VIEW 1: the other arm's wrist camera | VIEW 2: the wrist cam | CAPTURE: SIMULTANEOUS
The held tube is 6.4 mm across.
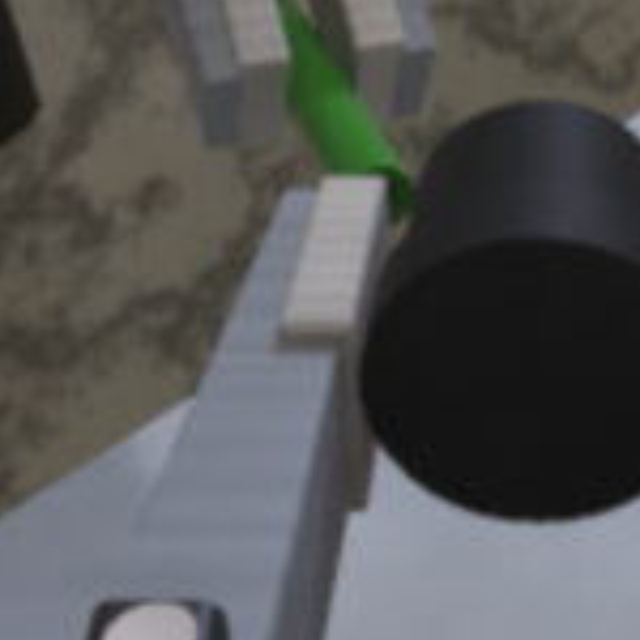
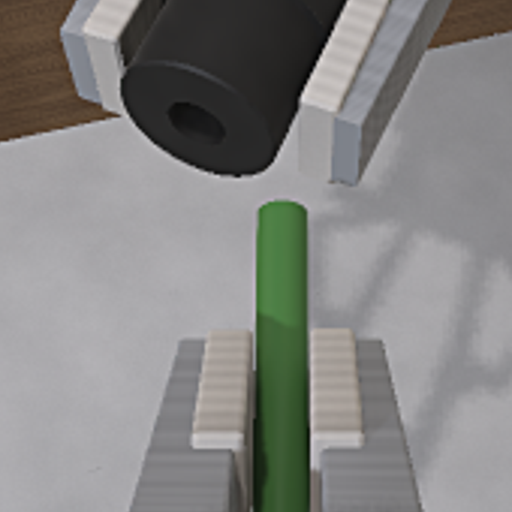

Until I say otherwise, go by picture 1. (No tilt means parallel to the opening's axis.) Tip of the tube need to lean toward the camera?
No
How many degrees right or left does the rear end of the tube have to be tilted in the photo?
21.3° right.
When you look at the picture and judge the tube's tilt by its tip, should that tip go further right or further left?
The tip should go further left.
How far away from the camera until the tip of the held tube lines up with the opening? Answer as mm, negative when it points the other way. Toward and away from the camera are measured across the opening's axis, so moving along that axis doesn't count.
-5
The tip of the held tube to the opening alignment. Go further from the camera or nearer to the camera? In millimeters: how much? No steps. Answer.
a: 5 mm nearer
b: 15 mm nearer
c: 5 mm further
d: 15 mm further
a
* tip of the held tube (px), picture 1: (380, 198)
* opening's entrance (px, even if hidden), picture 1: (542, 213)
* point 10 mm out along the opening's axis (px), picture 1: (544, 157)
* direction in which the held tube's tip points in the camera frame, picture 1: [0.37, 0.44, -0.82]
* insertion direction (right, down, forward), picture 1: [0.00, 0.48, -0.88]
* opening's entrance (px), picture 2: (196, 124)
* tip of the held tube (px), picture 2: (282, 213)
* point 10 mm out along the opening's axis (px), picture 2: (163, 185)
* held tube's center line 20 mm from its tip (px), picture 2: (281, 361)
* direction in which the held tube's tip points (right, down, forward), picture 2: [-0.01, -0.91, 0.42]
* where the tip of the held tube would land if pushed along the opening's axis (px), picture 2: (302, 170)
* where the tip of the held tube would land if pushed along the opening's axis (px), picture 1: (370, 239)
